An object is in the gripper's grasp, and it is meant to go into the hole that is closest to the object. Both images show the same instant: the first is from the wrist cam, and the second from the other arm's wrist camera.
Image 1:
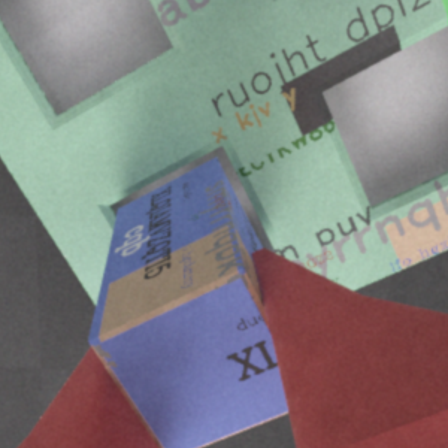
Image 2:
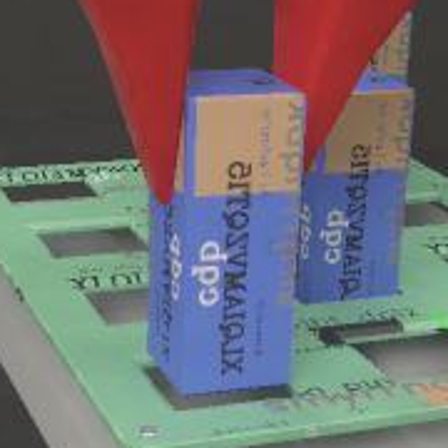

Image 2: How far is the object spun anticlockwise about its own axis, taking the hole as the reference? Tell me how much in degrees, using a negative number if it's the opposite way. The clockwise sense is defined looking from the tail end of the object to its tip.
0

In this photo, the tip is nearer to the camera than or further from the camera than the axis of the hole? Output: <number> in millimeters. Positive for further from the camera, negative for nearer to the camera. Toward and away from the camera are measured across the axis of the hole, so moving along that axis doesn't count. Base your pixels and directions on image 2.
1.0

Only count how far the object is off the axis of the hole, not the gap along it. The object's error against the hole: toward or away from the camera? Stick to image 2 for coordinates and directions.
Away

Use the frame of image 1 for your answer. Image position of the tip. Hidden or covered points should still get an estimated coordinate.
[191, 228]

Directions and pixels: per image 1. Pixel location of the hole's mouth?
[193, 231]

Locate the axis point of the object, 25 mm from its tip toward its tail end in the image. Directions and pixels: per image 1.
[194, 271]

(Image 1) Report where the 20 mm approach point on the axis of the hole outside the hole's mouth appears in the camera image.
[195, 265]

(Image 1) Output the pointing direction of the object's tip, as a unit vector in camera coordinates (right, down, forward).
[0.07, -0.46, 0.89]

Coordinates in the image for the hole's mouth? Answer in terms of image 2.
[218, 373]

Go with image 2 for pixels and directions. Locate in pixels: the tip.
[216, 371]

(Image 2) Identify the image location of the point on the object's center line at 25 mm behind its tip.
[220, 265]

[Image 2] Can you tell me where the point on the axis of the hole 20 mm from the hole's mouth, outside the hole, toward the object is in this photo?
[220, 289]

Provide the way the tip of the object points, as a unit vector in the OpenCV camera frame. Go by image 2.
[-0.04, 0.86, 0.51]

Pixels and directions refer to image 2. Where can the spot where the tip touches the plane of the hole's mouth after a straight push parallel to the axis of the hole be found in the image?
[216, 372]

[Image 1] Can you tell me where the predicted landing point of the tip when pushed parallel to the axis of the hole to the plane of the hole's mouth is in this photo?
[191, 228]
